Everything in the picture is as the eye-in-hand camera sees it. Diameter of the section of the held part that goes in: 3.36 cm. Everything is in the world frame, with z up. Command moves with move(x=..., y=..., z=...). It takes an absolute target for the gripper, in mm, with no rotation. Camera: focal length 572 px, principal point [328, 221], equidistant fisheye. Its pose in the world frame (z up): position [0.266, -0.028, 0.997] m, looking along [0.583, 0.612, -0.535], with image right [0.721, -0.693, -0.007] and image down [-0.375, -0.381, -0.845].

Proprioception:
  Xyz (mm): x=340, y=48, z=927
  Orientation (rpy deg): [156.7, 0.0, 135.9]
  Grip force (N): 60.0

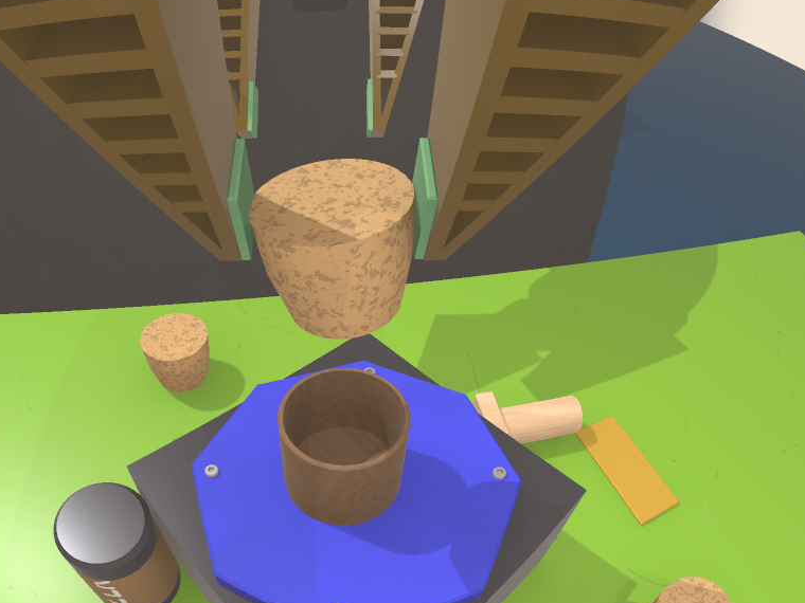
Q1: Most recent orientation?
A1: [156.7, 0.0, 135.9]
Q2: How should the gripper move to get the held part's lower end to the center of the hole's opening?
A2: move(x=337, y=45, z=889)
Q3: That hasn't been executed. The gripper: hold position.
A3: move(x=340, y=48, z=927)
